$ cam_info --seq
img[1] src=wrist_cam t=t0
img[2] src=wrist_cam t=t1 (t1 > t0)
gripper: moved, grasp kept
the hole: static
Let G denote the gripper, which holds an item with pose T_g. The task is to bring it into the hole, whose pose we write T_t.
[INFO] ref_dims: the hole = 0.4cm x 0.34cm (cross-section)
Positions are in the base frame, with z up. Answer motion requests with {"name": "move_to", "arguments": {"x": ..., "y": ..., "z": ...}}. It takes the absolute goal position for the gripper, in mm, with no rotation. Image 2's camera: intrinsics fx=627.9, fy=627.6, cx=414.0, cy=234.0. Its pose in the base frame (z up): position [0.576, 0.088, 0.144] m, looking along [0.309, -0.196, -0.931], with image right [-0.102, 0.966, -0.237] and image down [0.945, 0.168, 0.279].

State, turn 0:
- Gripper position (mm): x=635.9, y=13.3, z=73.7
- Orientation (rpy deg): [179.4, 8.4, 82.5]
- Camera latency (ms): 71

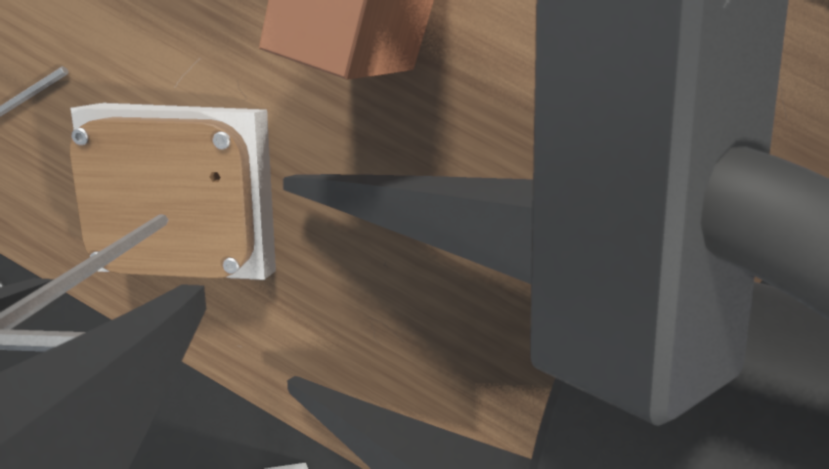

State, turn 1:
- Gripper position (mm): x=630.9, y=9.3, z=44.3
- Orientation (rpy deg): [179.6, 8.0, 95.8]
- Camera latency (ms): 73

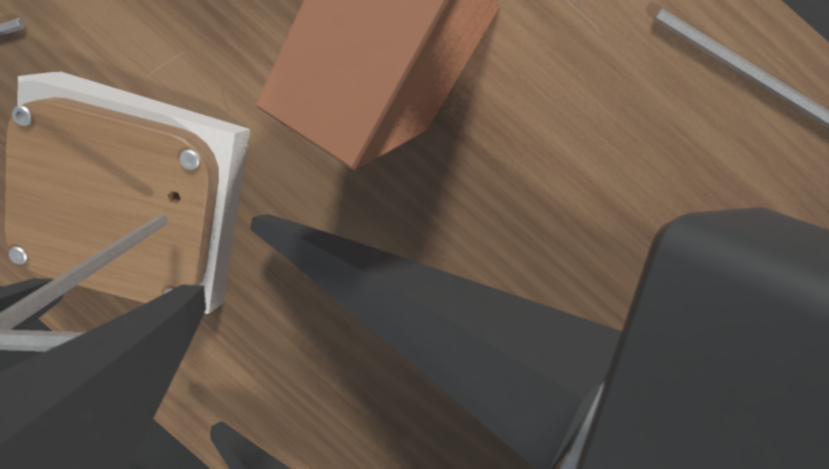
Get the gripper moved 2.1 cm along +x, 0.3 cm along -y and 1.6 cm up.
{"name": "move_to", "arguments": {"x": 651.9, "y": 6.3, "z": 60.3}}
